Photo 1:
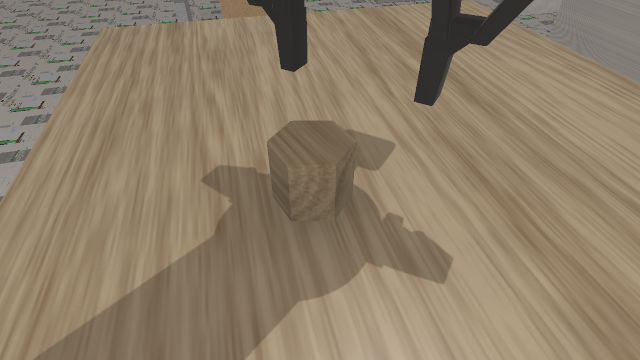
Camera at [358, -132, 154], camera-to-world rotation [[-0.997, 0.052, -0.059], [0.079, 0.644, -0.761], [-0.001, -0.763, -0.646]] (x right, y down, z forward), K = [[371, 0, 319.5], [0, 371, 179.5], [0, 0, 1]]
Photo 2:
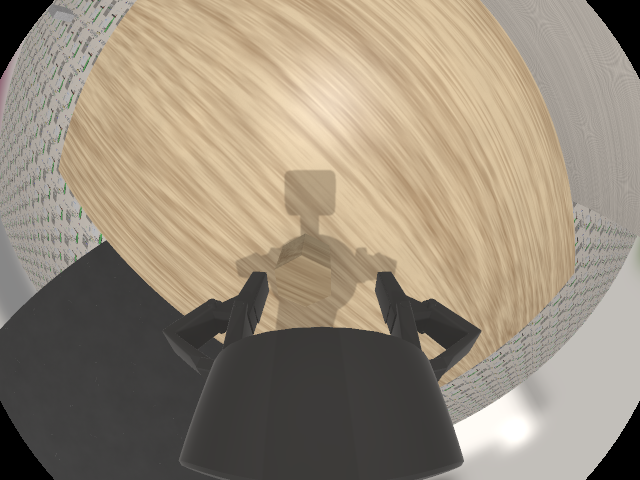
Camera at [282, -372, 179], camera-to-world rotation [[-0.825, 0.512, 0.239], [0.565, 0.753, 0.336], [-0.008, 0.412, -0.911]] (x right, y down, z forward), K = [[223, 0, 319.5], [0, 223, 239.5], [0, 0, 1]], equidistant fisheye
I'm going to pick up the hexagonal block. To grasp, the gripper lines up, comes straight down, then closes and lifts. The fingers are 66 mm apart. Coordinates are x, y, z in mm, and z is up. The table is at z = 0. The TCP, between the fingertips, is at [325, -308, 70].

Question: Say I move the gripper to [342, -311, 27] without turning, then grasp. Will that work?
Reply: Yes.

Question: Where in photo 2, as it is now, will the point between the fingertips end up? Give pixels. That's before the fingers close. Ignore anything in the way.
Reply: [302, 257]

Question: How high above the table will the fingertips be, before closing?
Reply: 27 mm
